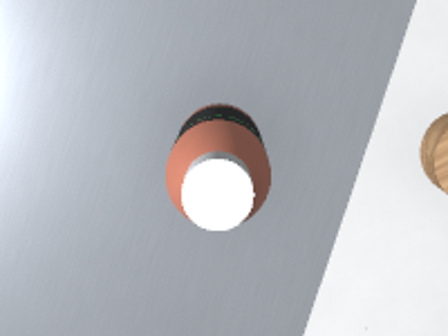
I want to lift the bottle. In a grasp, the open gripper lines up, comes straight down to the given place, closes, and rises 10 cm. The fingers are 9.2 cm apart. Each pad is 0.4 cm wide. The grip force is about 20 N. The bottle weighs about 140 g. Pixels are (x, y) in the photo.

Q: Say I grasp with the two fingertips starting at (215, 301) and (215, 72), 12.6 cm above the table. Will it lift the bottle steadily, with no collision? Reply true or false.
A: true
